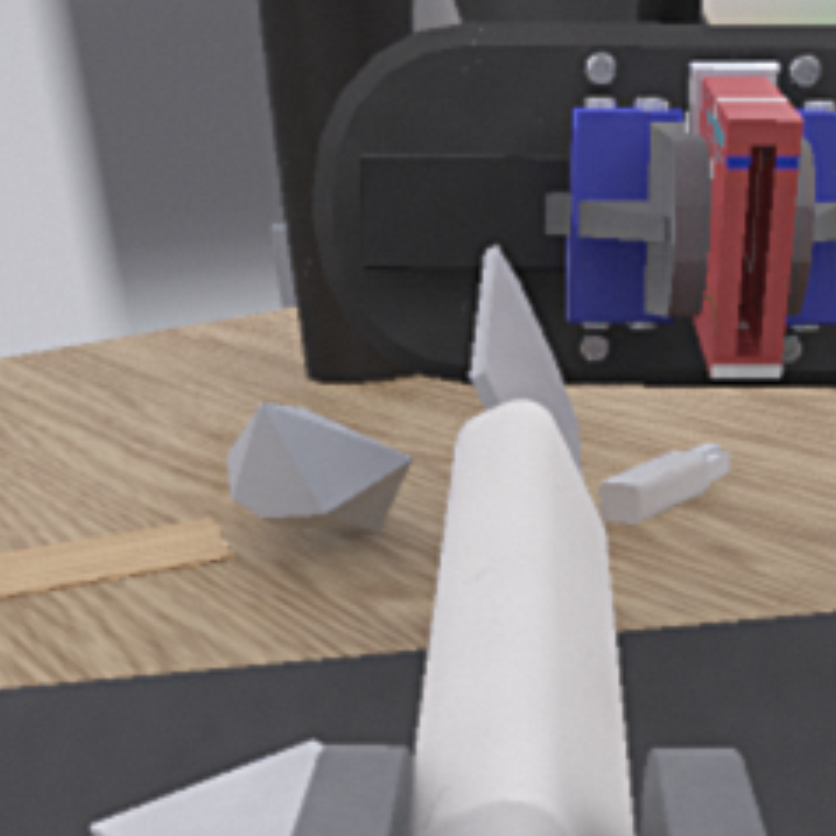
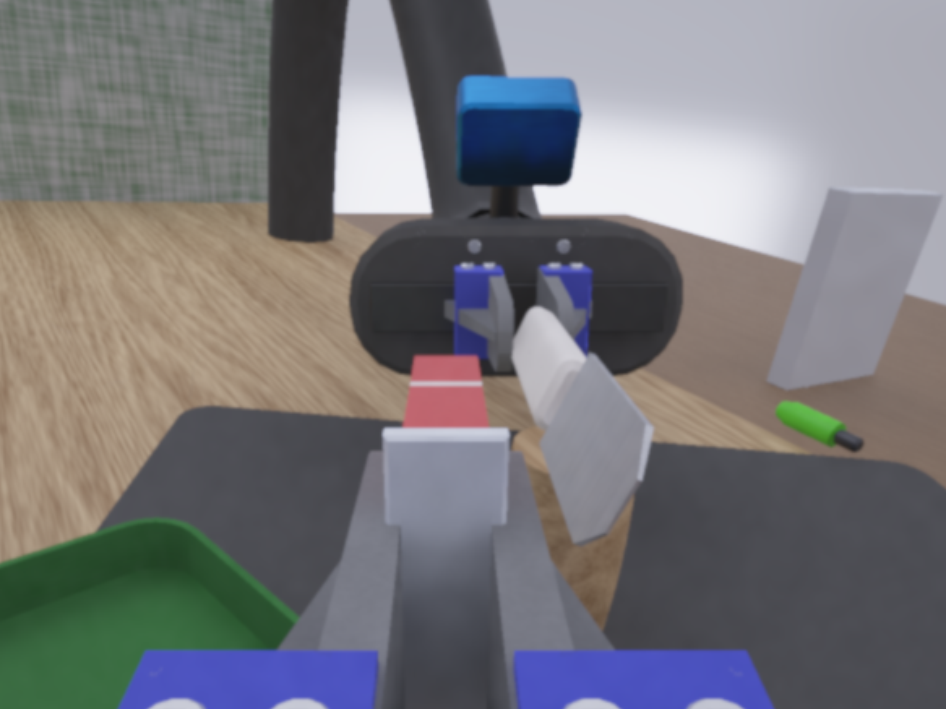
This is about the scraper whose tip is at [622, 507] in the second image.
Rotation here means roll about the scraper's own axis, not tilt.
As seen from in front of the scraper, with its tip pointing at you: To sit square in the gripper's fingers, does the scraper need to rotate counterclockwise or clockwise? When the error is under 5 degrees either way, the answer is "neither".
counterclockwise

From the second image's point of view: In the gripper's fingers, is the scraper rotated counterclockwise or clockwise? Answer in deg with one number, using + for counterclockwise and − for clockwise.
-25.4

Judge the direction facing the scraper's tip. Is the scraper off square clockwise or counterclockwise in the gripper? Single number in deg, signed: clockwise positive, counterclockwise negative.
25.4

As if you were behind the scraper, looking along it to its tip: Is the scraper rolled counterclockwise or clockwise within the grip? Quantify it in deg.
counterclockwise, 25.4 degrees
